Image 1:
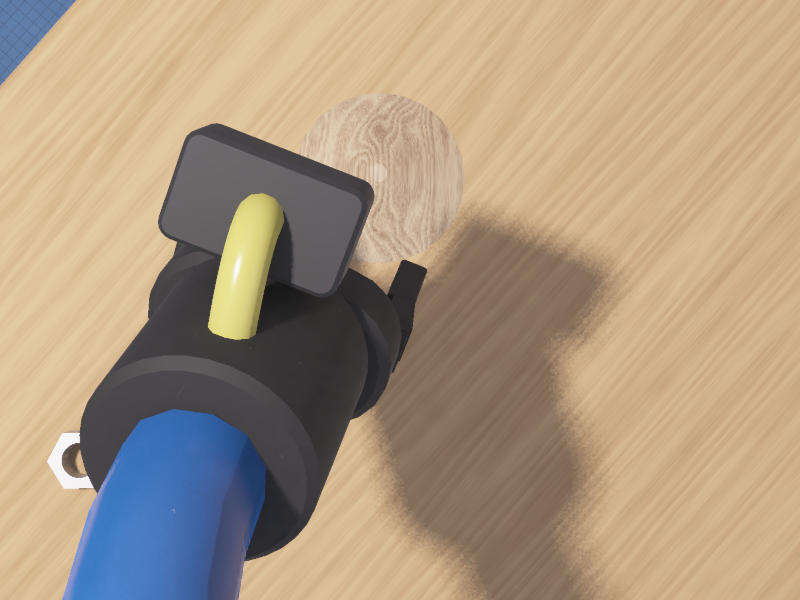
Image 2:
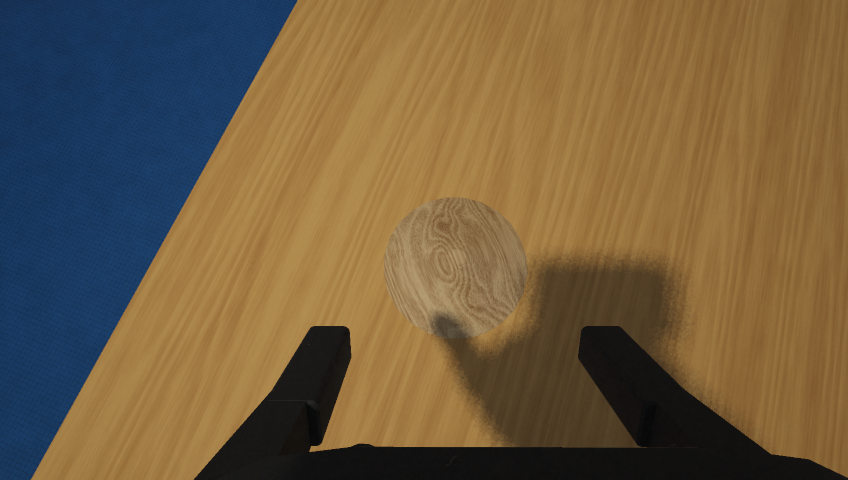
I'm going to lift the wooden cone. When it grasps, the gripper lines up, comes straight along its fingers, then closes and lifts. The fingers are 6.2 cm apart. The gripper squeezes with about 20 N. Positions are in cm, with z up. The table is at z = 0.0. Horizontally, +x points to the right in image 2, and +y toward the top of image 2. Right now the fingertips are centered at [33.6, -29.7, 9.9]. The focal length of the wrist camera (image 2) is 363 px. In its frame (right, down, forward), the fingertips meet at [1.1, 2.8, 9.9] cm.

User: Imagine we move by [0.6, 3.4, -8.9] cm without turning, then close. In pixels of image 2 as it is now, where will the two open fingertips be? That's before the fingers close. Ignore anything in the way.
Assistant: [398, 273] and [515, 272]

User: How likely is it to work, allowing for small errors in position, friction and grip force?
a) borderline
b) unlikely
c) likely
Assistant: b

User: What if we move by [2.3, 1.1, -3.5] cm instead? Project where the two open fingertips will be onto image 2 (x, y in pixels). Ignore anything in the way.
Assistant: [432, 311] and [598, 310]
